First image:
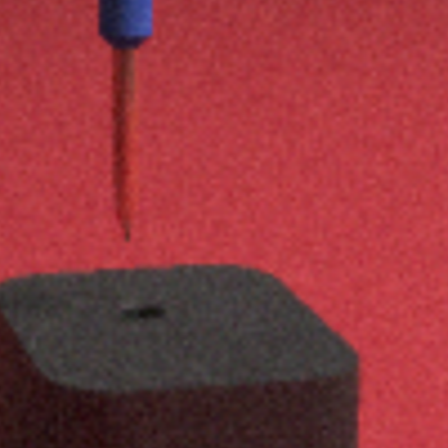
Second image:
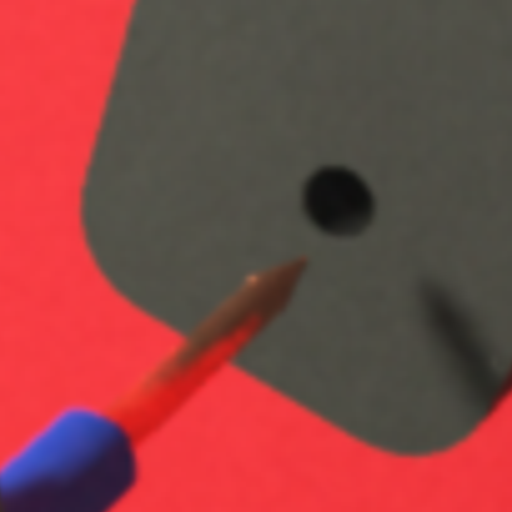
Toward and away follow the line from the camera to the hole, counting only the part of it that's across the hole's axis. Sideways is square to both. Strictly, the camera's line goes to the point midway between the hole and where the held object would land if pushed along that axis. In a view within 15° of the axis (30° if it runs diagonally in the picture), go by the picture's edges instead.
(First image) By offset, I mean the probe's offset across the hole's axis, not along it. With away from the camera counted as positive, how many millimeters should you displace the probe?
1.2 mm
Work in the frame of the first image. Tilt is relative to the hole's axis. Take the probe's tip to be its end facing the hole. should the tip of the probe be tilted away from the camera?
yes
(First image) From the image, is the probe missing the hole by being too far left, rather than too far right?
Yes
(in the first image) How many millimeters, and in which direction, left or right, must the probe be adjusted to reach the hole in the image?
2.2 mm, right
